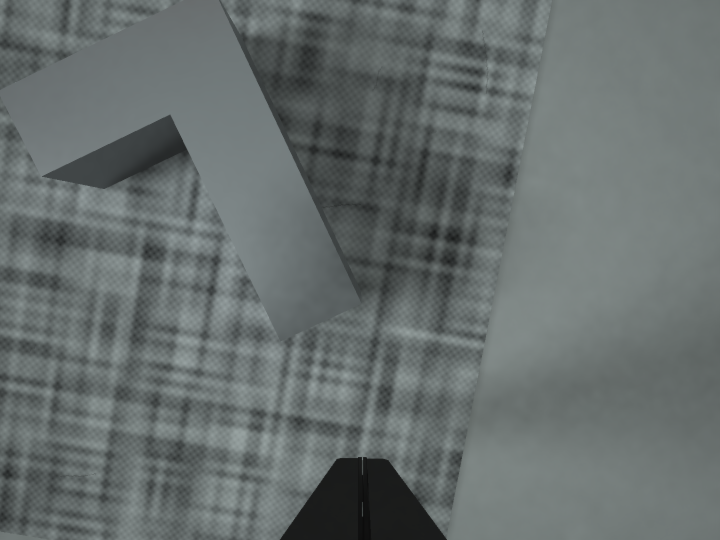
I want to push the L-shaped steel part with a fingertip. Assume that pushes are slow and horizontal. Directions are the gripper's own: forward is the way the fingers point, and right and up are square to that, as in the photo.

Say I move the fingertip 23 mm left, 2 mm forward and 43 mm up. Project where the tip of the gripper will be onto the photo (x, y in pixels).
(276, 296)

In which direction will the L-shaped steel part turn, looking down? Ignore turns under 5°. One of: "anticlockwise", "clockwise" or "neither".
neither

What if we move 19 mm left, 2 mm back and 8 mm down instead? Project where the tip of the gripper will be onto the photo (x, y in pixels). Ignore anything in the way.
(287, 496)

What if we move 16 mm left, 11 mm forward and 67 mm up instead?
(308, 203)

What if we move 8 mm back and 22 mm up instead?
(364, 395)
